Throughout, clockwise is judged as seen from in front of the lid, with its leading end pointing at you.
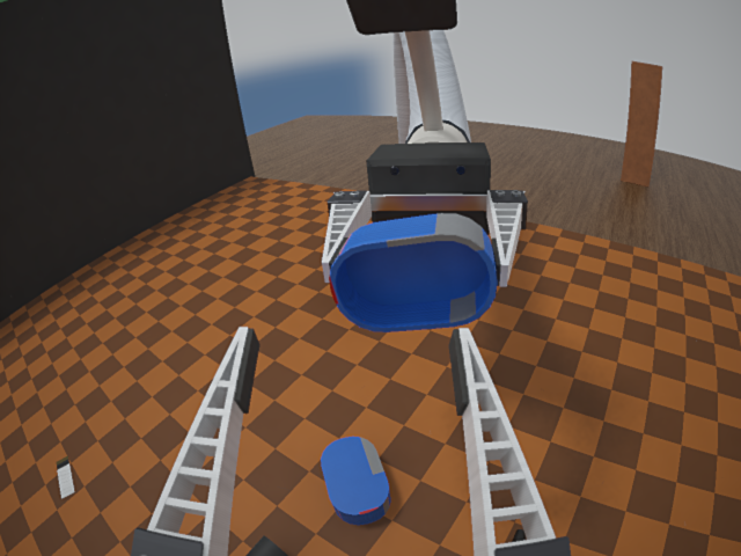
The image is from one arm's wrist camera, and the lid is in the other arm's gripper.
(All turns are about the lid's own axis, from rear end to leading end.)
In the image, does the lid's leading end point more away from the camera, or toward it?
toward
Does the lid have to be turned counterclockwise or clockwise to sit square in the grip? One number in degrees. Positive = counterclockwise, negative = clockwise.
-8
